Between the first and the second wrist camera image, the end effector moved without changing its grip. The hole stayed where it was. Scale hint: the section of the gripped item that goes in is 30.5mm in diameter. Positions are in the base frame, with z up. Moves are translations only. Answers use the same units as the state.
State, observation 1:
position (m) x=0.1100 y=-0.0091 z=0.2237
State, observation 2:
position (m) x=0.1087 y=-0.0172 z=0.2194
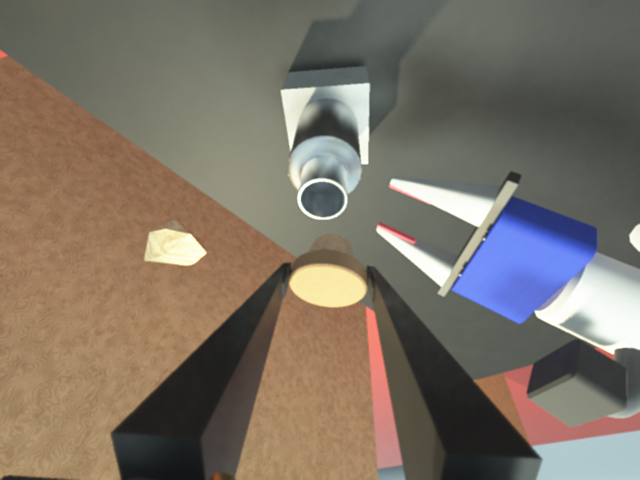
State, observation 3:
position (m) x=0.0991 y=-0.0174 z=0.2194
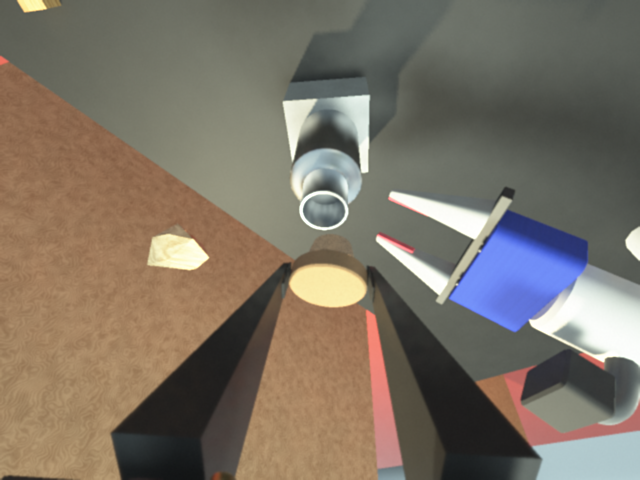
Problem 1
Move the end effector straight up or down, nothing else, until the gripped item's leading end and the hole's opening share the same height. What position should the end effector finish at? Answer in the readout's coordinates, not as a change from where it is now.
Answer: x=0.0991 y=-0.0174 z=0.1814

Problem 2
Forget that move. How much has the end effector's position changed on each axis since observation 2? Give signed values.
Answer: x=-0.0096 y=-0.0002 z=0.0000

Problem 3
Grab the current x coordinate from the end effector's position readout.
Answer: 0.0991 m

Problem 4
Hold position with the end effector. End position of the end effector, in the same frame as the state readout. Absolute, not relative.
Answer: x=0.0991 y=-0.0174 z=0.2194
